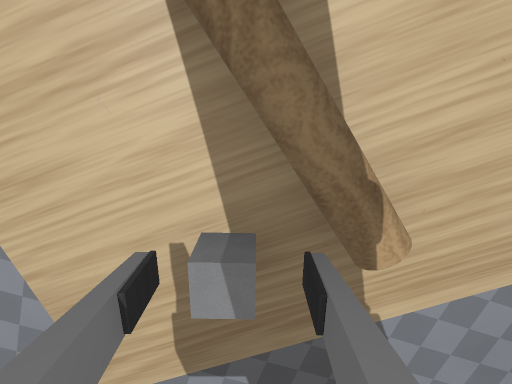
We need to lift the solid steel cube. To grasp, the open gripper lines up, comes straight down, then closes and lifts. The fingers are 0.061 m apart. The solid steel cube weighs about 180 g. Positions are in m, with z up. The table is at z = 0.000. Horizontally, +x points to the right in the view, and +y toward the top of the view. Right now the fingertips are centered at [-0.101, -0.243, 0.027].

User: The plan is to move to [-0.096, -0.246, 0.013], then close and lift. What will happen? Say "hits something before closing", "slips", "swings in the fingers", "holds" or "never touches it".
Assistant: holds
